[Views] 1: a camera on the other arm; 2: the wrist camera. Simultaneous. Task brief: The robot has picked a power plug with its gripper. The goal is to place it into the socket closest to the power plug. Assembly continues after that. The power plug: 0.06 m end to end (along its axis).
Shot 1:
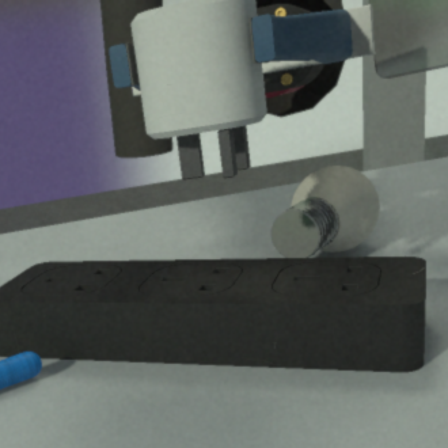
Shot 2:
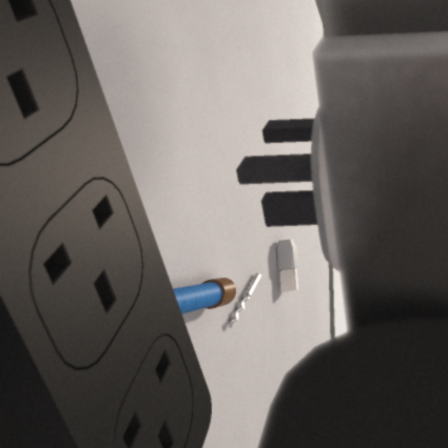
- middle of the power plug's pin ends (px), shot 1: [212, 175]
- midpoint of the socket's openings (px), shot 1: [191, 278]
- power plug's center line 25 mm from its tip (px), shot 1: [204, 107]
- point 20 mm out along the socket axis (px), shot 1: [187, 231]
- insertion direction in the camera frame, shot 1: [0.12, 0.93, 0.35]
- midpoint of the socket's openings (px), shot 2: [95, 267]
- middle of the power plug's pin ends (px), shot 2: [259, 183]
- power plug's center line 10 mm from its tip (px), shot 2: [299, 182]
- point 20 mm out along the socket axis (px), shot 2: [175, 257]
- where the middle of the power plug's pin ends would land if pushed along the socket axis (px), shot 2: [89, 204]
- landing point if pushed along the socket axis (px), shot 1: [220, 283]

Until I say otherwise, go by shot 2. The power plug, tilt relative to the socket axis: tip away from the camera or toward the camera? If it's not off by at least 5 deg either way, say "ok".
ok

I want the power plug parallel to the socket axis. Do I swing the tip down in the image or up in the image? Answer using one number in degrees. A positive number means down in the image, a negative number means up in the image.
+5

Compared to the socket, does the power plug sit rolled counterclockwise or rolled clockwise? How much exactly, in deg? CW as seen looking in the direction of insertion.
0 deg

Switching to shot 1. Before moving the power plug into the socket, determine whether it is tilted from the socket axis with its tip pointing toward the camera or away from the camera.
toward

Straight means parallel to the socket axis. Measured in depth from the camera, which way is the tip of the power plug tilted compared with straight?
Toward the camera
